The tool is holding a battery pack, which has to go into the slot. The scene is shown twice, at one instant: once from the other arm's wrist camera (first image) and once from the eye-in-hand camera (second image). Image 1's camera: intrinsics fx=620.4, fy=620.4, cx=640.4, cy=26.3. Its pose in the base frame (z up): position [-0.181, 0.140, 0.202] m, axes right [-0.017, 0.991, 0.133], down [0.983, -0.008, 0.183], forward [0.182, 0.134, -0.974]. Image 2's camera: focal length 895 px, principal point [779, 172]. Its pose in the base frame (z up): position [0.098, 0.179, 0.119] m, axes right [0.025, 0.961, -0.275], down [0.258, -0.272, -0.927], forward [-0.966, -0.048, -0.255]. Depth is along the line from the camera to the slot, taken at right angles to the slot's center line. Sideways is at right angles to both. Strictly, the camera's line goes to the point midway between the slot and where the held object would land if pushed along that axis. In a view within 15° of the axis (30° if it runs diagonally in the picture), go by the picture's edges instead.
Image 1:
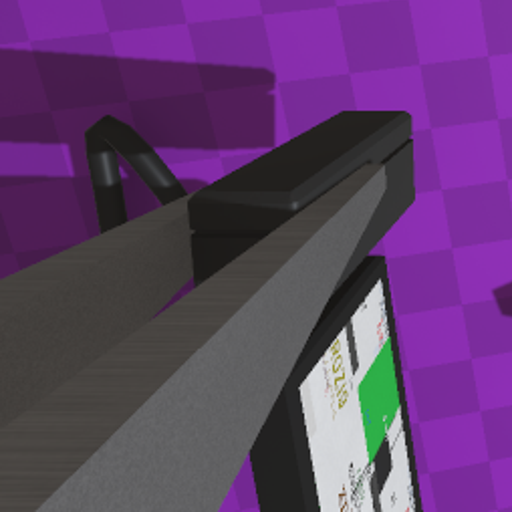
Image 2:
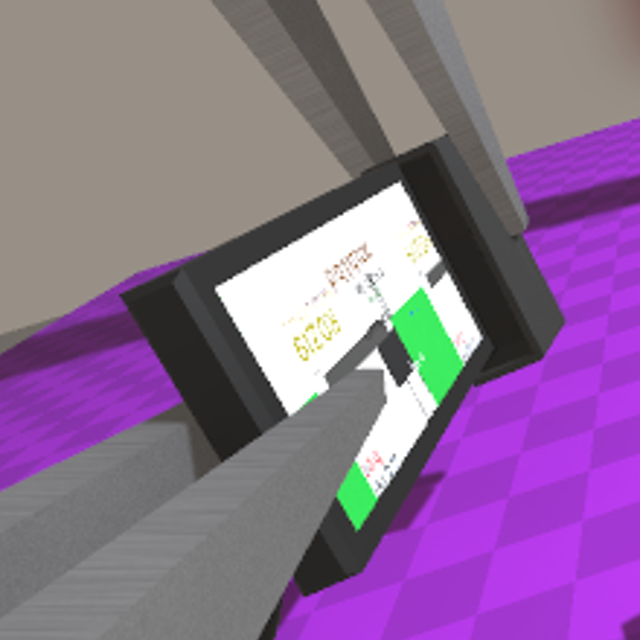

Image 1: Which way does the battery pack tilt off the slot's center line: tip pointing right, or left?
Left

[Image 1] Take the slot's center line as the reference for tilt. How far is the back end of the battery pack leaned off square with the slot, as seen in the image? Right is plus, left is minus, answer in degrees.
5°

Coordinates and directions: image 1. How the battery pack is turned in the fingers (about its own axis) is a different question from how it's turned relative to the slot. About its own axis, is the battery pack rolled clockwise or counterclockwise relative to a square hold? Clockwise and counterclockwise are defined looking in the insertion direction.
Counterclockwise

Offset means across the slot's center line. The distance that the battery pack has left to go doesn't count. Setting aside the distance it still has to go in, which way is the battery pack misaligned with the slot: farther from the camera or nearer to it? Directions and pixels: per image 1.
Nearer

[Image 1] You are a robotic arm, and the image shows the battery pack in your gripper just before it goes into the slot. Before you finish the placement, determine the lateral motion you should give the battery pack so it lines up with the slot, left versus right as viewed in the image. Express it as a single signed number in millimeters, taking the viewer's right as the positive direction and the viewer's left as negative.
+1.7 mm

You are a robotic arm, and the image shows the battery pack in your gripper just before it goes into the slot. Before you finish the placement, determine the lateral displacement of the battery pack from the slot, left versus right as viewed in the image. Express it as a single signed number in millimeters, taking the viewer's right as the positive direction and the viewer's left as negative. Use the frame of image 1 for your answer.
-1.7 mm
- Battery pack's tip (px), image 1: [323, 306]
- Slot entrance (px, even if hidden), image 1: [328, 249]
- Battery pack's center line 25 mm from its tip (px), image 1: [339, 408]
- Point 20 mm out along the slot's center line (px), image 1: [332, 331]
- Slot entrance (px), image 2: [454, 268]
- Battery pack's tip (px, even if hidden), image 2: [429, 262]
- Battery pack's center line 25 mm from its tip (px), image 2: [393, 297]
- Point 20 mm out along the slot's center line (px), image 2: [422, 296]
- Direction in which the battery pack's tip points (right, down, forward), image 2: [-0.10, -0.17, 0.98]
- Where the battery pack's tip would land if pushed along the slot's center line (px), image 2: [446, 249]
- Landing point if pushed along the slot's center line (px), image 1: [320, 260]
